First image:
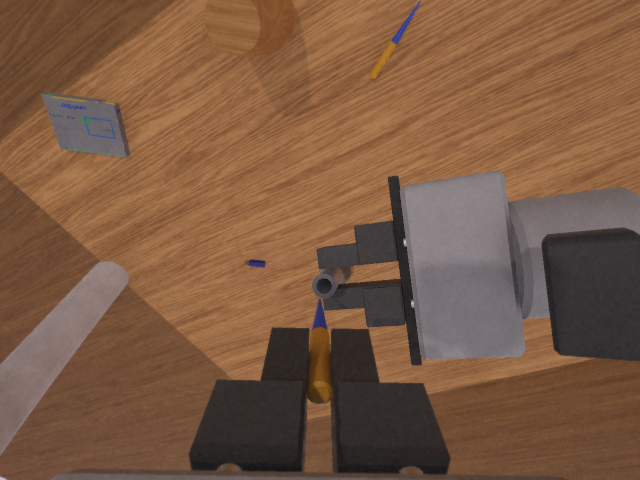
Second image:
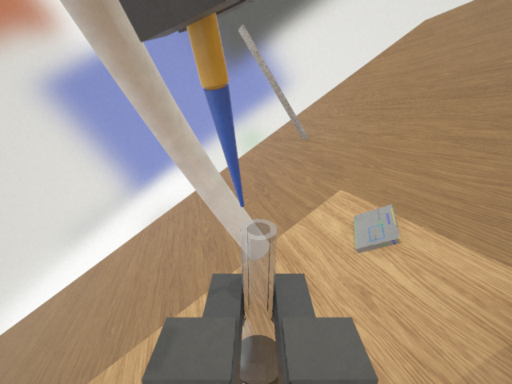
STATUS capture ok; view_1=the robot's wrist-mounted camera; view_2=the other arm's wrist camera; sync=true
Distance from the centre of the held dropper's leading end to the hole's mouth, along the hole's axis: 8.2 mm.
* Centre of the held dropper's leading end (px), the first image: [319, 300]
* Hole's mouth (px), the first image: [324, 286]
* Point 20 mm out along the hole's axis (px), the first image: [318, 293]
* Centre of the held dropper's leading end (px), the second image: [242, 205]
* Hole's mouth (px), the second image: [258, 228]
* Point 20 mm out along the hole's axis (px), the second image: [259, 176]
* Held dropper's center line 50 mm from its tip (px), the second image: [206, 44]
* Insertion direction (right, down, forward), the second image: [0.00, 0.89, 0.45]
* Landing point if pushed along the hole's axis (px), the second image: [242, 225]
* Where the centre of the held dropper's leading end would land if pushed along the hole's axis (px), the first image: [322, 297]

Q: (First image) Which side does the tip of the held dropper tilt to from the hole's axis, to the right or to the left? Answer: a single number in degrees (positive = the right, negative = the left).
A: -8

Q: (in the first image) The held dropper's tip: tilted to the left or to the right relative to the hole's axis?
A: Left

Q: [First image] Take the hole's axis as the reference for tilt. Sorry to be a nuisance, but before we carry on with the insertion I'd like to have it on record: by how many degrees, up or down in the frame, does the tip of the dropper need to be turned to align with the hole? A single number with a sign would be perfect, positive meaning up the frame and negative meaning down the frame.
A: -8°

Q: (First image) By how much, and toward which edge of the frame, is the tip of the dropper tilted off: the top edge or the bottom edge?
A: 8° toward the top edge

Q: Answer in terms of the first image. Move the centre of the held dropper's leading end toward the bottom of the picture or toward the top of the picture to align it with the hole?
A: Up

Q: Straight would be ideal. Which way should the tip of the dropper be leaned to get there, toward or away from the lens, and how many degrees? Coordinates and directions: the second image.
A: Toward the lens, 7°

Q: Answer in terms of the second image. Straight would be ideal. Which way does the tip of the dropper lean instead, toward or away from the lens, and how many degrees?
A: Away from the lens, 7°
